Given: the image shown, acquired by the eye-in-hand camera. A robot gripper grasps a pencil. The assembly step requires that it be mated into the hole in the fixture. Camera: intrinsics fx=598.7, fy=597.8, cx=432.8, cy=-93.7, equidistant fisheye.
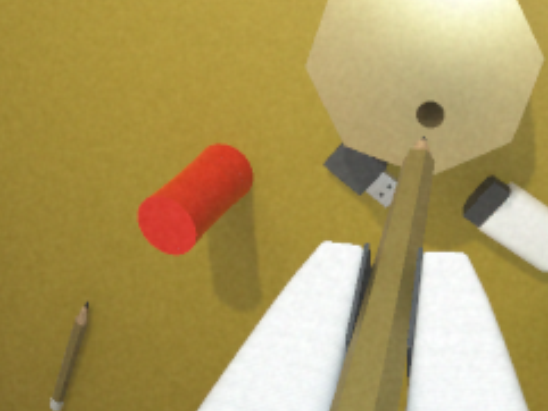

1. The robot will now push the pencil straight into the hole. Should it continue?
Yes. It's lined up and straight, so slide it straight in.
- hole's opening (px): (430, 114)
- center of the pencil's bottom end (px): (423, 137)
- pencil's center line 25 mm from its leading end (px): (416, 171)
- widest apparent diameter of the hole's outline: 29 px
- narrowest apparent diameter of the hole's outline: 27 px
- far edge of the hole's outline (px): (427, 127)
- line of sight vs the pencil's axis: 20 deg
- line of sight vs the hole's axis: 17 deg
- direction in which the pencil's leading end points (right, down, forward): [0.05, 0.05, 1.00]
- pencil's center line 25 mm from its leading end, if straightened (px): (416, 171)
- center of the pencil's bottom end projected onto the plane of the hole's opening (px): (428, 114)
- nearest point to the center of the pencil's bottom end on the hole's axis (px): (425, 138)
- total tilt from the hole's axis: 0 deg
